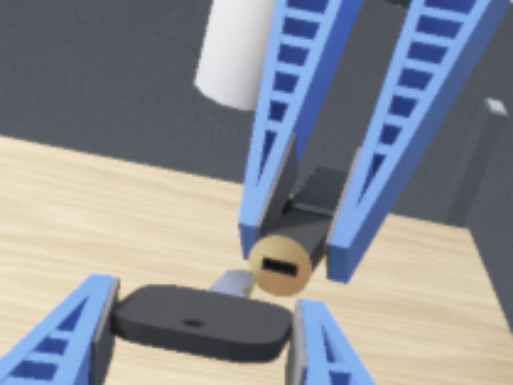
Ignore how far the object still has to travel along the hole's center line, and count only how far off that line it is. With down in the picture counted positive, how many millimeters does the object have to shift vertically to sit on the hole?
-3 mm
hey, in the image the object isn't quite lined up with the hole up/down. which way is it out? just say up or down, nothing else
down
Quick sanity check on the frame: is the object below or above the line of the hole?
Below
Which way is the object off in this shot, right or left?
It's off to the left.
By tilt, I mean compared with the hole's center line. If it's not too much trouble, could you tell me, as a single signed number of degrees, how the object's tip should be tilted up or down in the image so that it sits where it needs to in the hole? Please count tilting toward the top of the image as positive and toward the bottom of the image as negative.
+10°
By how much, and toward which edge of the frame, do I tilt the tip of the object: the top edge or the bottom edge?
10° toward the top edge
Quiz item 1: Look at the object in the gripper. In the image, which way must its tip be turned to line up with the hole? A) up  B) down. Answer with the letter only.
A
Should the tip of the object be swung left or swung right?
It should be swung right.
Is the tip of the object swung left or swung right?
It's swung left.
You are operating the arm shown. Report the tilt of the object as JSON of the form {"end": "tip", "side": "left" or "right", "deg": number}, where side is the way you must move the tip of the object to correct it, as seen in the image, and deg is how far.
{"end": "tip", "side": "right", "deg": 7}
